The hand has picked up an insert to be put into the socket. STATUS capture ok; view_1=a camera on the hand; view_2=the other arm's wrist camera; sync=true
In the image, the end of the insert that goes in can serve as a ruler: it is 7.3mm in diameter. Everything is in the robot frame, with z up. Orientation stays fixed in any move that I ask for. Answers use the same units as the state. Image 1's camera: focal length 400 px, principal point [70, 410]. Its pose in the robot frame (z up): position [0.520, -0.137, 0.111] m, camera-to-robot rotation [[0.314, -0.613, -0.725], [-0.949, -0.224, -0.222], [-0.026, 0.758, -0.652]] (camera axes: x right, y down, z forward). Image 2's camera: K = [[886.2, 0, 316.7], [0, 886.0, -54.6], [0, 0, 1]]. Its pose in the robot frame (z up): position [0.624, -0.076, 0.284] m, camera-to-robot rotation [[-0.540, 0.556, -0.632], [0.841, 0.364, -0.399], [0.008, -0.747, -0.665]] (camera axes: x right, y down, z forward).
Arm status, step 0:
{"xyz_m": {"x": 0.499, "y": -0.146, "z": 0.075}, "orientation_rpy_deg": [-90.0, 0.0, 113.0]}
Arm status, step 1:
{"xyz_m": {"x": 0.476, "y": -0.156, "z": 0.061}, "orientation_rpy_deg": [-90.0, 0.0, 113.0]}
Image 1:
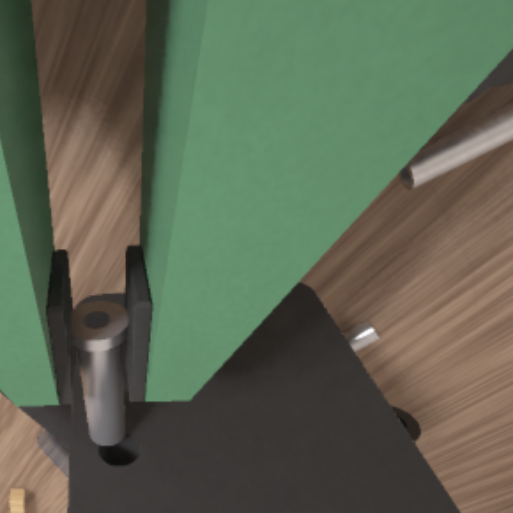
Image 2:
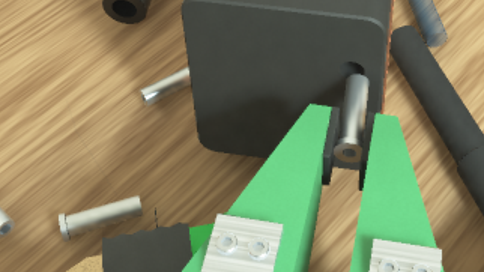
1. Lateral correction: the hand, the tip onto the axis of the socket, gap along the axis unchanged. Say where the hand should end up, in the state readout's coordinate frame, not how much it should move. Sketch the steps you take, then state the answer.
Now at {"x": 0.476, "y": -0.156, "z": 0.061}
Move by {"x": 0.001, "y": -0.002, "z": 0.003}
x: 0.476 + 0.001 = 0.477
y: -0.156 - 0.002 = -0.158
z: 0.061 + 0.003 = 0.064
=> {"x": 0.477, "y": -0.158, "z": 0.064}
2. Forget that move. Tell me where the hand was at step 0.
{"x": 0.499, "y": -0.146, "z": 0.075}
